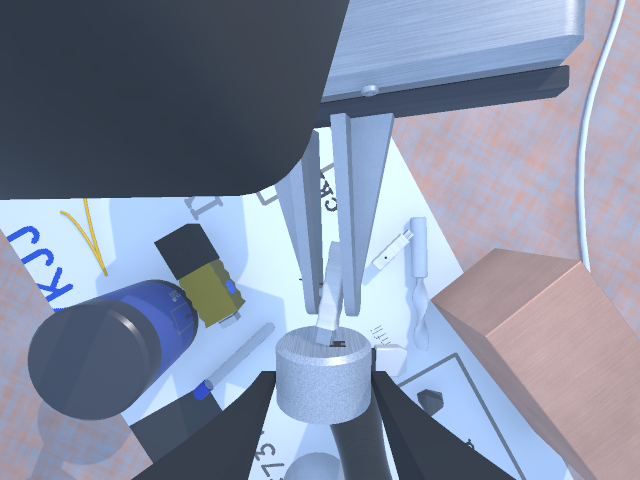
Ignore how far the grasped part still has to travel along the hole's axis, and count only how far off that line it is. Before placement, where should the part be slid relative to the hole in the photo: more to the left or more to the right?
It should be slid more to the right.

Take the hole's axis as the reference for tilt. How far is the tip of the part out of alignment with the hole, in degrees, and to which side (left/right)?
10 degrees, left

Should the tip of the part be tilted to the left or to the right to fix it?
The tip should be tilted to the right.

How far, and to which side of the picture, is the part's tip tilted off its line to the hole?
10° to the left

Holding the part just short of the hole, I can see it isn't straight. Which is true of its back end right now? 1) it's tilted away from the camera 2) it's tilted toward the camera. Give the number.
1

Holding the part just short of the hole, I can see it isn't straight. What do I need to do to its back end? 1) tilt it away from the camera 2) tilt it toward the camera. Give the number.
2

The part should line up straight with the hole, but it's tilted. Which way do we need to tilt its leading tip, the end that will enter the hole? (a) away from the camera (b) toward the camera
a
